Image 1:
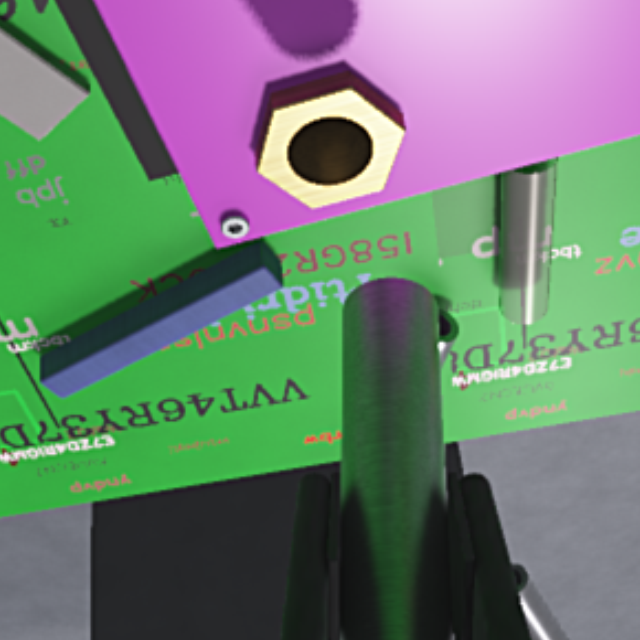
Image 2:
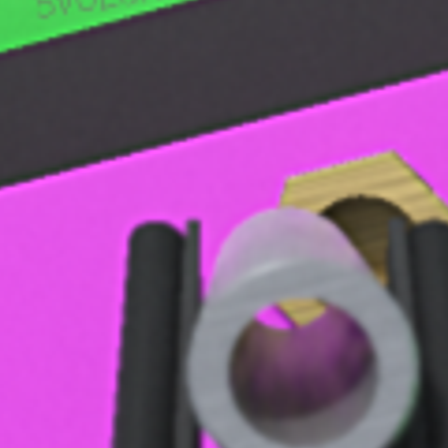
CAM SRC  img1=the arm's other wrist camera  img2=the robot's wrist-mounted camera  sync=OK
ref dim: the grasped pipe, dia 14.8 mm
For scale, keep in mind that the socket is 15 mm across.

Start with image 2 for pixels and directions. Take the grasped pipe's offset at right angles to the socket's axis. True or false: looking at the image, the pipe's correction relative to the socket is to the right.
True
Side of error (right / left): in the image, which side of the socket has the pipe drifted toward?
Left
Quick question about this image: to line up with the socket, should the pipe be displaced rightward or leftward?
It should be displaced rightward.
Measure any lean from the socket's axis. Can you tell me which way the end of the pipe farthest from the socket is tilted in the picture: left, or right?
Right
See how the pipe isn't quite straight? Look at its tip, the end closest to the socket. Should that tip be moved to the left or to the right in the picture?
Right
